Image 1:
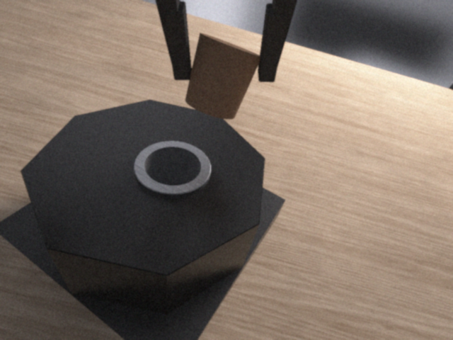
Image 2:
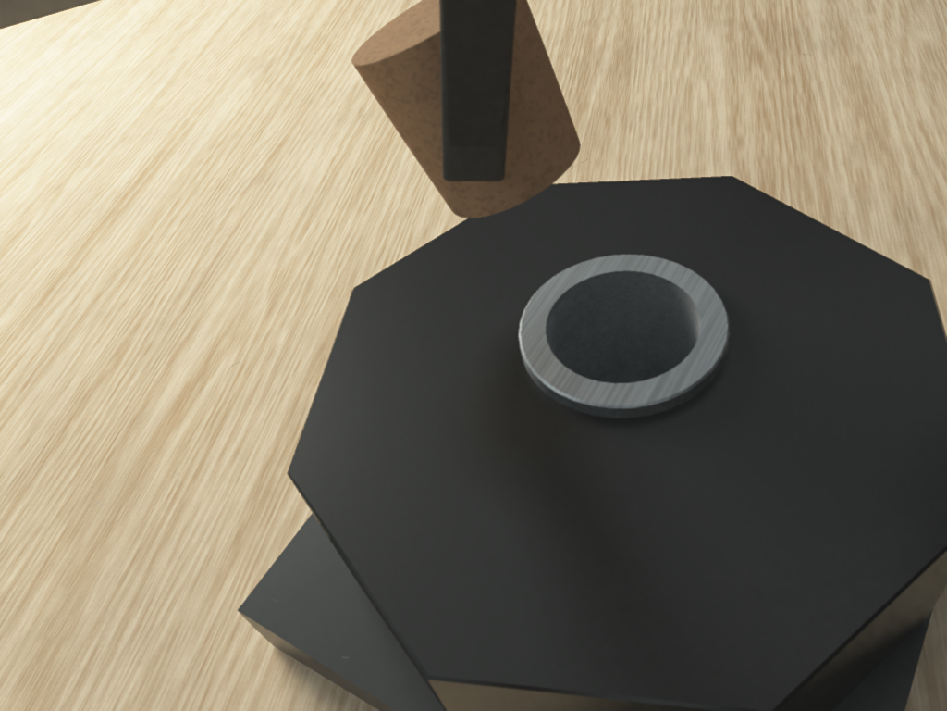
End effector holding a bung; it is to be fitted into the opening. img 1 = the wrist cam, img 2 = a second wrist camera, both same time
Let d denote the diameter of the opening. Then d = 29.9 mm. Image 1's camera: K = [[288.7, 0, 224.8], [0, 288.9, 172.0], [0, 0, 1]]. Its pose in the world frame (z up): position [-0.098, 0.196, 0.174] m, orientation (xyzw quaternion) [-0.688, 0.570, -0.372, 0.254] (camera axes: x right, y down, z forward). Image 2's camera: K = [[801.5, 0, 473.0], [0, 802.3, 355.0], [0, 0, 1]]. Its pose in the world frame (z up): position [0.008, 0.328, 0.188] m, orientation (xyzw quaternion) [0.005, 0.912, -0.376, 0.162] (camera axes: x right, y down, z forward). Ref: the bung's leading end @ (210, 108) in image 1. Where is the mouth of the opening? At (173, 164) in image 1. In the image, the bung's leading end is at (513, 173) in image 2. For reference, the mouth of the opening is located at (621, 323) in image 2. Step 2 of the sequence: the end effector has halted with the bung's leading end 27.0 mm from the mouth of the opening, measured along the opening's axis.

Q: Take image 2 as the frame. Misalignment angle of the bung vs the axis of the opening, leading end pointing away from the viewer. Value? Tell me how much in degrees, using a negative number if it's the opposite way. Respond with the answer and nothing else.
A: -11.9

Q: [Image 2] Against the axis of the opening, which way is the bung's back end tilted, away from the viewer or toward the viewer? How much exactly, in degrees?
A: Away, 11.9°
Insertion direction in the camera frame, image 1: [-0.15, 0.70, 0.70]
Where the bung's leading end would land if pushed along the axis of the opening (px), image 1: (205, 147)
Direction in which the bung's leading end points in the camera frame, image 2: [0.46, 0.72, 0.52]
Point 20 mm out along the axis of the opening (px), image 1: (174, 135)

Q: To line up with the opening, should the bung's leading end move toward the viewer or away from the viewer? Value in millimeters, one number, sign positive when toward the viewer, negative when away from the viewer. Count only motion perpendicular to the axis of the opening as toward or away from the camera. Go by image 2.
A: 16

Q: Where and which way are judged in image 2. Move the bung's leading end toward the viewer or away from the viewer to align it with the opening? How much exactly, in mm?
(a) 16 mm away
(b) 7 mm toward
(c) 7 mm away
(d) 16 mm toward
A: d
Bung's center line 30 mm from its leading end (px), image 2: (436, 24)

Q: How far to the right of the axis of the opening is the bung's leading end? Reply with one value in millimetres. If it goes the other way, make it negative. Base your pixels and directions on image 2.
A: -17

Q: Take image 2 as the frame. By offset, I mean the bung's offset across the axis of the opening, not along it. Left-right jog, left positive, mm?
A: -17 mm

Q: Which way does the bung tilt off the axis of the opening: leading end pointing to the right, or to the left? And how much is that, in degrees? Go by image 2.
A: Right, 17.4°
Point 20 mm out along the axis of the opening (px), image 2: (616, 247)
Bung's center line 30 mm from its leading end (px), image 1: (230, 48)
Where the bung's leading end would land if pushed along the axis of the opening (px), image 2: (531, 277)

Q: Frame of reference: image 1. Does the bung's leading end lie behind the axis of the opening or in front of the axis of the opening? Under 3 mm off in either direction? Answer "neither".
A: Behind

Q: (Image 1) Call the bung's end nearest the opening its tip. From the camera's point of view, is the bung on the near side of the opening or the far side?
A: The far side.
